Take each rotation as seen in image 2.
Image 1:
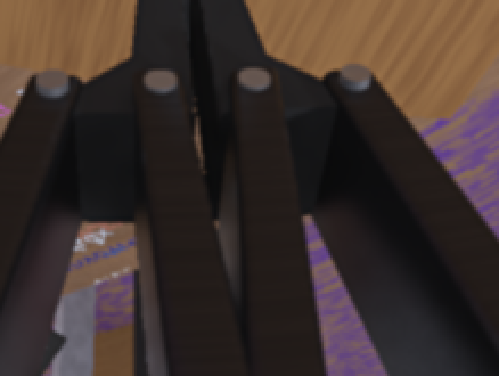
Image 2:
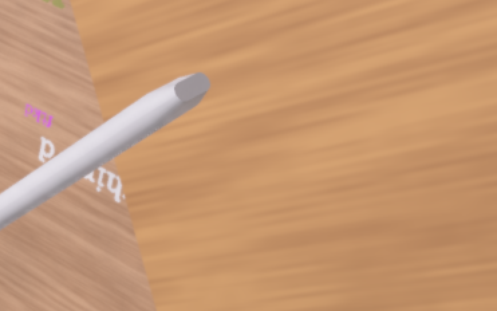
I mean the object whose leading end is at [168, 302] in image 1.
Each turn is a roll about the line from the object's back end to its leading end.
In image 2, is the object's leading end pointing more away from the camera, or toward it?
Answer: toward
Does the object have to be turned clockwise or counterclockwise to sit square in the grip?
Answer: clockwise
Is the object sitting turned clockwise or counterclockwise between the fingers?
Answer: counterclockwise
